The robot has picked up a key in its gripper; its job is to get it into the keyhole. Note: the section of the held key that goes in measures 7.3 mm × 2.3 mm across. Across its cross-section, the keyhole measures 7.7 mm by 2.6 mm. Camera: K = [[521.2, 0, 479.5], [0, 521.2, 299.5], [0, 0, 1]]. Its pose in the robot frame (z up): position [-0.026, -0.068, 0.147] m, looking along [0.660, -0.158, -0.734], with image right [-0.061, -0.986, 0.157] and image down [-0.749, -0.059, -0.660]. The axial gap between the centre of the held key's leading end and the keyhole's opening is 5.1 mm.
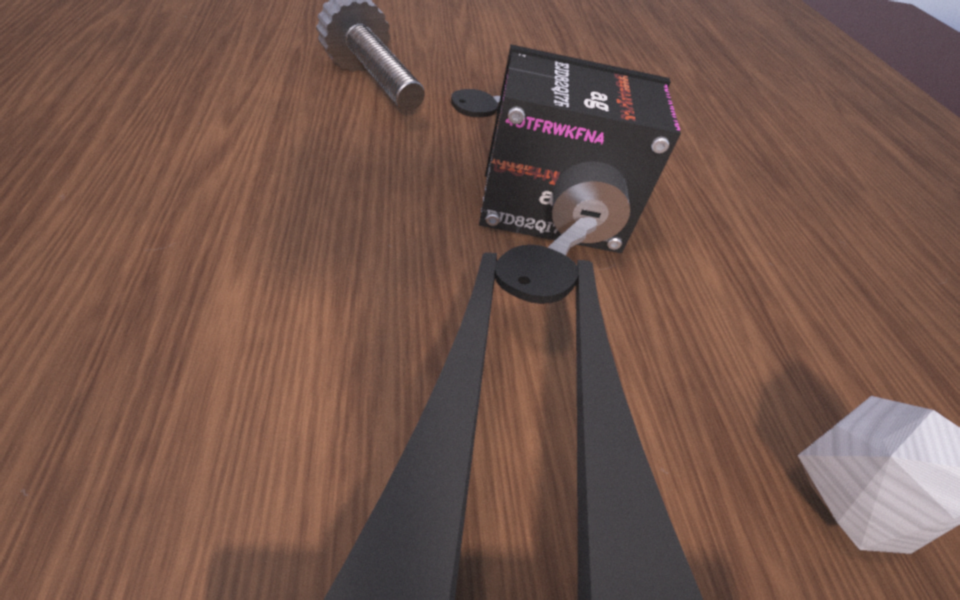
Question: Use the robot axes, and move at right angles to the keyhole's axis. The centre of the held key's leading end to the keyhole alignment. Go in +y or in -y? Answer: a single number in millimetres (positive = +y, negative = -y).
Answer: 0
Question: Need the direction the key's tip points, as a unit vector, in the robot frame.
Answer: [0.76, -0.65, -0.03]
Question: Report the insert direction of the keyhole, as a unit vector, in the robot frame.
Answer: [0.98, -0.17, 0.00]
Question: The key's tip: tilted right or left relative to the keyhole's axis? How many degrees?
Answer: right, 28 degrees
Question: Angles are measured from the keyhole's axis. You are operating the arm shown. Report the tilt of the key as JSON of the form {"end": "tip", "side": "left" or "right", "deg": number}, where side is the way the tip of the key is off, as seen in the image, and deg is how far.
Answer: {"end": "tip", "side": "right", "deg": 28}
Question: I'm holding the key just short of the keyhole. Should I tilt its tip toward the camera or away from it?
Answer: Toward the camera.
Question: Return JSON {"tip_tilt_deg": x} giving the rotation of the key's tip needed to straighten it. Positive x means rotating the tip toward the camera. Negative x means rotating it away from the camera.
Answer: {"tip_tilt_deg": 14}
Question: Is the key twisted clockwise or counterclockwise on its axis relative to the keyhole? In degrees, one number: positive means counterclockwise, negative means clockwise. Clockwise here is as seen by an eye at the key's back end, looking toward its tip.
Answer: +9
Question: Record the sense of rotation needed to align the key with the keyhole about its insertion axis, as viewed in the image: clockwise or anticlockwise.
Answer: clockwise
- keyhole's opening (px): (590, 213)
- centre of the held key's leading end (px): (592, 220)
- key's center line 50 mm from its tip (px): (521, 286)
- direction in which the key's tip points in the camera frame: [0.59, -0.51, 0.63]
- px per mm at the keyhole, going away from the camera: 2.1
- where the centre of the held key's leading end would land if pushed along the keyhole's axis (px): (592, 212)
